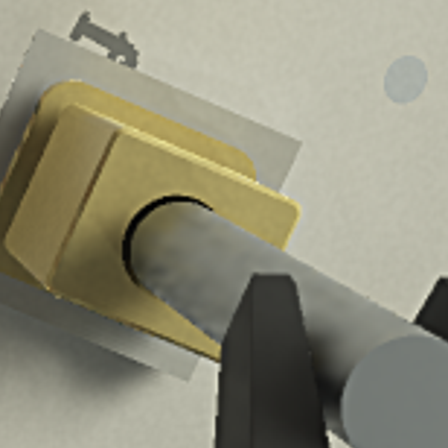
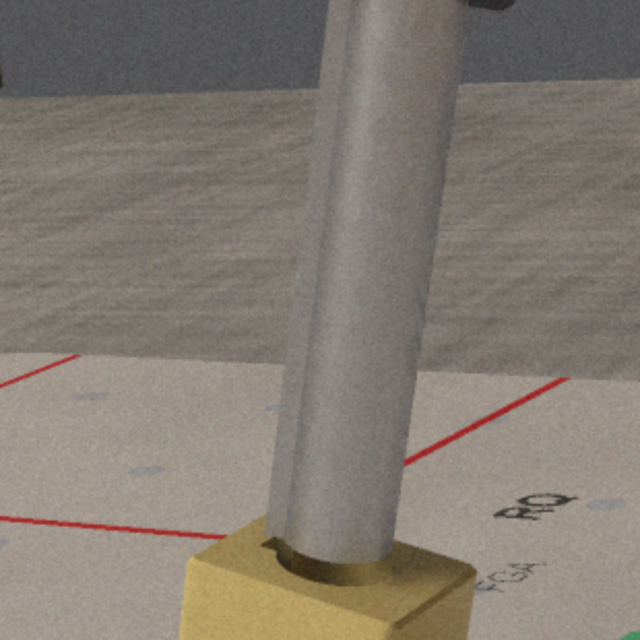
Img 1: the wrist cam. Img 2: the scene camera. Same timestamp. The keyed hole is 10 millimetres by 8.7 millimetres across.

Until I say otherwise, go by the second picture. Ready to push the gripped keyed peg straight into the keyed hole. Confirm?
Not yet. Roll the gripped keyed peg 22 degrees clockwise, as seen from its back end. Then slide it straight in.
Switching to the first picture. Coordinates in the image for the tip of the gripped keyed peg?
(179, 250)
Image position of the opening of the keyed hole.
(174, 247)
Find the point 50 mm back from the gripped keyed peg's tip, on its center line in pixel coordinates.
(376, 381)
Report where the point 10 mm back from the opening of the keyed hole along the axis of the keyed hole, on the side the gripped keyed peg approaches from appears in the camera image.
(204, 267)
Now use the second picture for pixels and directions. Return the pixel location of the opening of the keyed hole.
(335, 561)
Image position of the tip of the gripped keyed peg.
(337, 541)
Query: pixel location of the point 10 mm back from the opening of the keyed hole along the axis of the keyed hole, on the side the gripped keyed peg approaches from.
(352, 434)
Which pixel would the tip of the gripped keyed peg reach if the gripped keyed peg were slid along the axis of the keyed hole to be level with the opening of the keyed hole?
(334, 561)
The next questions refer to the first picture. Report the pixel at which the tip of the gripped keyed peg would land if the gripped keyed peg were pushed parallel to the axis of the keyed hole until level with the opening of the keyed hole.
(174, 247)
